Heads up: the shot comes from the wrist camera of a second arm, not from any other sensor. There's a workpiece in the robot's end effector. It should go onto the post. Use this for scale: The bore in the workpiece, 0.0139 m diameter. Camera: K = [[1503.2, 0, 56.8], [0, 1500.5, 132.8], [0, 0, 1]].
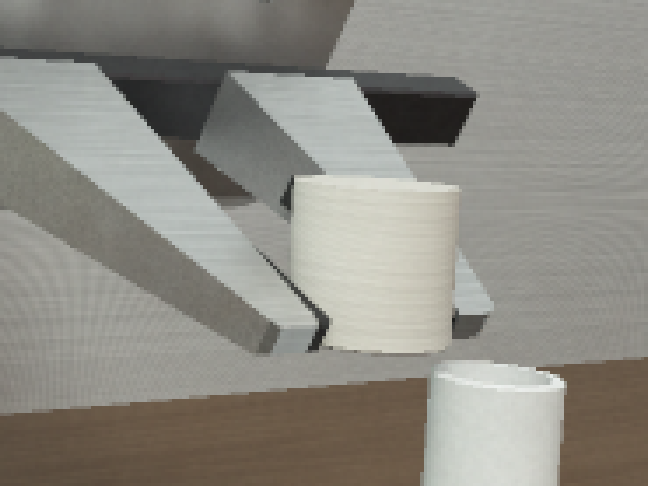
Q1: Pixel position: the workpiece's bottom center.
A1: (366, 339)
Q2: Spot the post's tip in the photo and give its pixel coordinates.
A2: (497, 374)
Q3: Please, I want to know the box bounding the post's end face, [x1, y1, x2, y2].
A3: [430, 360, 565, 388]
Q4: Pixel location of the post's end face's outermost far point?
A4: (495, 362)
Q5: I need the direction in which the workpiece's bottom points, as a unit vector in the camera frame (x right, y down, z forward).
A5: [-0.05, 1.00, 0.05]
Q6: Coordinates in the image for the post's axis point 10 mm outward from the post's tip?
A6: (504, 278)
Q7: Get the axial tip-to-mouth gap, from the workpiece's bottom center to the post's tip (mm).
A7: 2 mm
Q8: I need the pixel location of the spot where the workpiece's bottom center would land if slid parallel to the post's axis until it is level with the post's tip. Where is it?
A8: (365, 361)
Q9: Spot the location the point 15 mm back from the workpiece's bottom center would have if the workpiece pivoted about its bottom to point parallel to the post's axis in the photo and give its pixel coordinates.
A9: (376, 197)
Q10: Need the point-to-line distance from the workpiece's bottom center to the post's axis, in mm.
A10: 13 mm
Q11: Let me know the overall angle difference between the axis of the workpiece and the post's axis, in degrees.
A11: 1°
